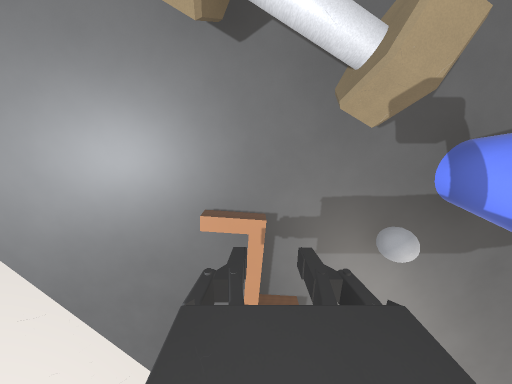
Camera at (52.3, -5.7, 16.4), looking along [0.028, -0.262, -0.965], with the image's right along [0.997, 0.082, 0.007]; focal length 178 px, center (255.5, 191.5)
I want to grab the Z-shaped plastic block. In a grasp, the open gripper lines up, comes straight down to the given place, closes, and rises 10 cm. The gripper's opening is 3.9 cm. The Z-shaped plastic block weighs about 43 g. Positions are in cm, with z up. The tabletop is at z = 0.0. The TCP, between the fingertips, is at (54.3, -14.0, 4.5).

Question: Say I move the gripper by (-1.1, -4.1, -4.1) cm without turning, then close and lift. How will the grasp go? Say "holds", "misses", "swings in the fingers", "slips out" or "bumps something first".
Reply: holds

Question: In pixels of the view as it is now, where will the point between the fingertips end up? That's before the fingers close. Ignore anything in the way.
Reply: (254, 266)

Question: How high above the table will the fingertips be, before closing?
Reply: 0.4 cm

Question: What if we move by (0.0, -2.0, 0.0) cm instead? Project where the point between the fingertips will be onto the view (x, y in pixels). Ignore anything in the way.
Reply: (269, 278)

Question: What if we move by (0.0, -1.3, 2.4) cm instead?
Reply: (273, 295)

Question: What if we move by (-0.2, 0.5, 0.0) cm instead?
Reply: (270, 250)
